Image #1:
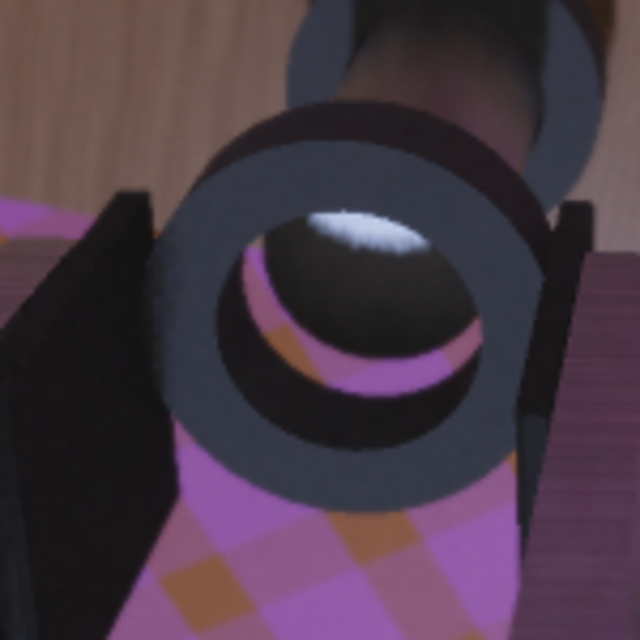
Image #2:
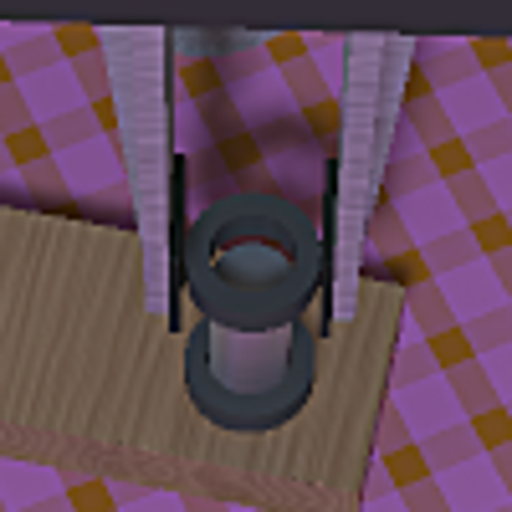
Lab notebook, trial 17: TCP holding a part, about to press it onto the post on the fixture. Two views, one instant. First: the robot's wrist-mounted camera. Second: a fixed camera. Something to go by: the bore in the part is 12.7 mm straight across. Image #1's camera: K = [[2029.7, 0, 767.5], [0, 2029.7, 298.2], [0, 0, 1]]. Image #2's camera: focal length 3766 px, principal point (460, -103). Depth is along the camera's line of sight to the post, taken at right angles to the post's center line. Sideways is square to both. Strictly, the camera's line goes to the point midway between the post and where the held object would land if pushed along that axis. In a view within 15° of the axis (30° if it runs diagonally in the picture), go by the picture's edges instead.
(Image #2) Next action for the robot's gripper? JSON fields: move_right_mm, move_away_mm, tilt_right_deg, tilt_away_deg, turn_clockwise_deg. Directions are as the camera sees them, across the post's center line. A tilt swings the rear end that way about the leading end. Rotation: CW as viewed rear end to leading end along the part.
{"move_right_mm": 0.0, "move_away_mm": 0.3, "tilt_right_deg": 0, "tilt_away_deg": 0, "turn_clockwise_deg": 0}
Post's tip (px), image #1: (378, 257)
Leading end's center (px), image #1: (370, 283)
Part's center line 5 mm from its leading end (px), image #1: (352, 325)
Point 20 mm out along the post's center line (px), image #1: (301, 442)
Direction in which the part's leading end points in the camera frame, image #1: [-0.01, -0.41, 0.91]
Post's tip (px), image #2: (252, 279)
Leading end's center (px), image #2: (252, 272)
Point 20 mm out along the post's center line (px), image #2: (253, 213)
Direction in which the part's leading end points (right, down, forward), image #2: [-0.06, 0.56, 0.83]
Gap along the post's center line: 2.7 mm
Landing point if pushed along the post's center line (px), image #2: (252, 281)
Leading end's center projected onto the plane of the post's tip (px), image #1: (378, 262)
